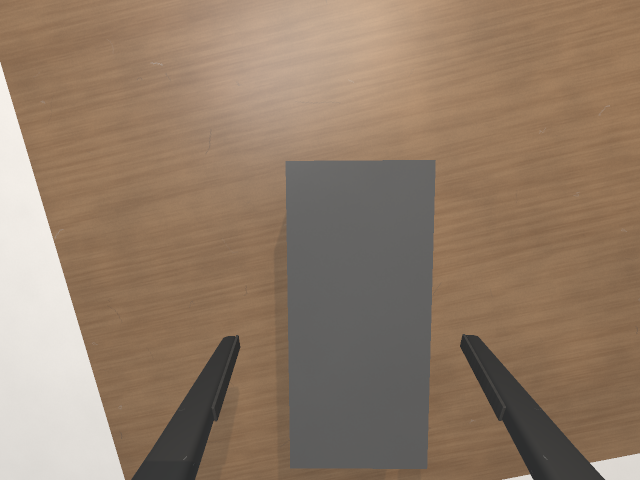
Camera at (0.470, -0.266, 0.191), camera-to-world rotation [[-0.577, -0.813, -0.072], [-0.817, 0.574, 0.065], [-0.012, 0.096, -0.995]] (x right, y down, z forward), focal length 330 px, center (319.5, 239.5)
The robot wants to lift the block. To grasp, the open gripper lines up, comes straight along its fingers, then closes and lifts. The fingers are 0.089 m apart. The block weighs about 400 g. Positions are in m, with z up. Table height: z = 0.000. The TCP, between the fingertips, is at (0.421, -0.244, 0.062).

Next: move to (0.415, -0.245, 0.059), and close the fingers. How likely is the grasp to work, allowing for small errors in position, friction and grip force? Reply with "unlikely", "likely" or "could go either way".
could go either way
